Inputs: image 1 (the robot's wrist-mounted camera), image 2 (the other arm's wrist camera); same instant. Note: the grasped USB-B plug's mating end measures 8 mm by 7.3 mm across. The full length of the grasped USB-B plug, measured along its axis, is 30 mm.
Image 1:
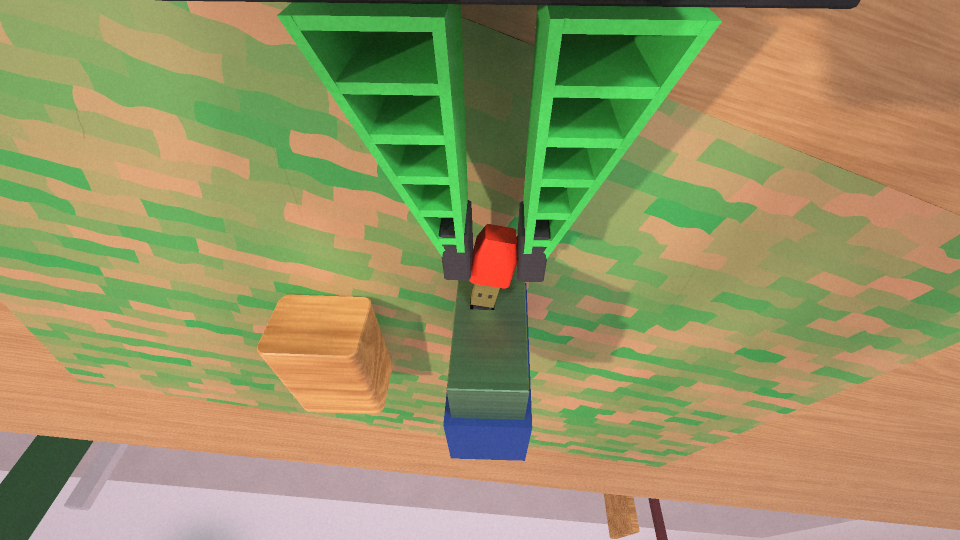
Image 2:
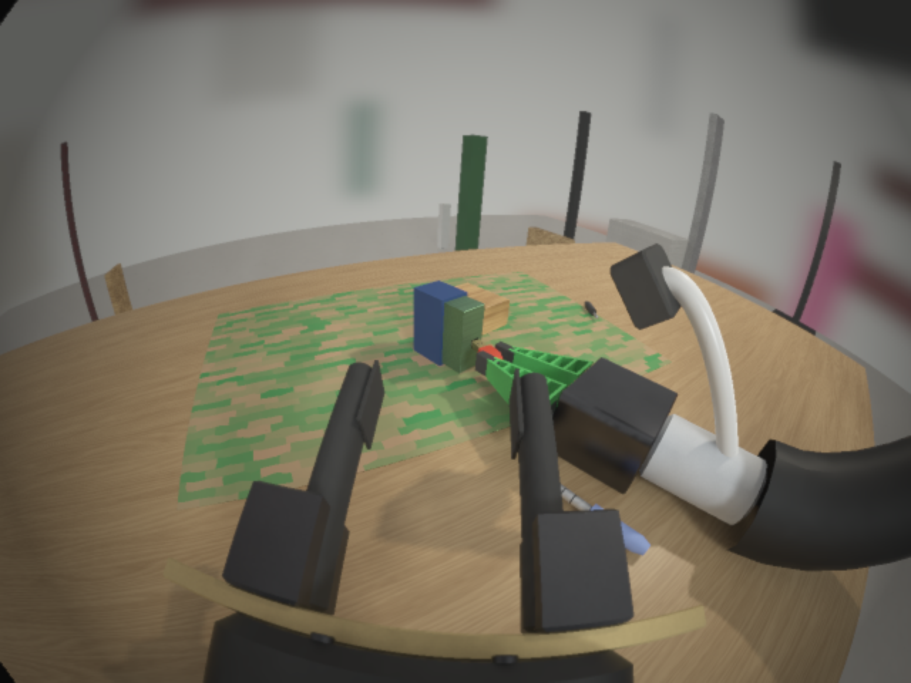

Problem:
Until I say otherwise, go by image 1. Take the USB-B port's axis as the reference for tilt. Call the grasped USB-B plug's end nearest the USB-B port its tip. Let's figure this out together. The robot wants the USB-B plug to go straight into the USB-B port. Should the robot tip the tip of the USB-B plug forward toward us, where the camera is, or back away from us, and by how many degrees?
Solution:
Back away from us, 4 degrees.
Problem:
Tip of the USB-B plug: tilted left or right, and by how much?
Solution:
Left by 12°
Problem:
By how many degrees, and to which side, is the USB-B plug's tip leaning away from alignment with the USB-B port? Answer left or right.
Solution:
12 degrees, left
